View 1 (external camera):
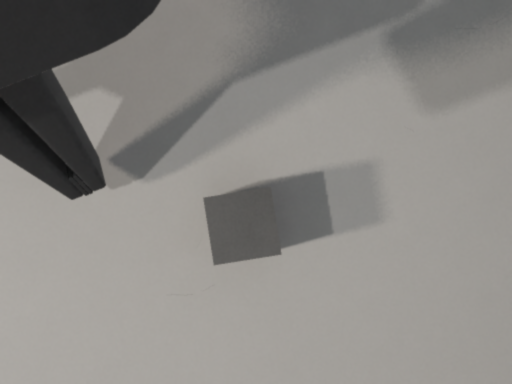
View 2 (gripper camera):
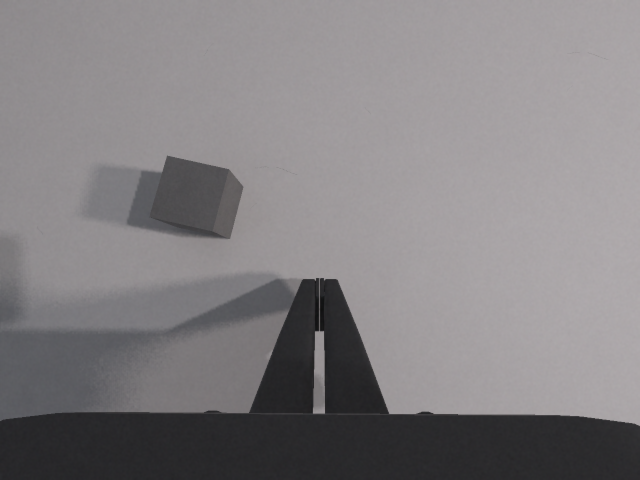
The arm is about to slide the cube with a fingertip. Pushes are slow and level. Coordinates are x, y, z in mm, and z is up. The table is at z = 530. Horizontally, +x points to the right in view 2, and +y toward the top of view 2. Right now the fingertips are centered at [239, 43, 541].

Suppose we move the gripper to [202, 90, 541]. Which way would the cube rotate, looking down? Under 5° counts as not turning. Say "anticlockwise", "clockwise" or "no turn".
anticlockwise

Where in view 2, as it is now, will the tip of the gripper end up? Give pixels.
[232, 183]

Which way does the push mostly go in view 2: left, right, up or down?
up

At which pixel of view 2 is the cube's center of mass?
[200, 200]

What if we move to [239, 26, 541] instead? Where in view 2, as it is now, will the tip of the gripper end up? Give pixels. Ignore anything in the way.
[319, 338]

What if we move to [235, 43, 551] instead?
[308, 295]
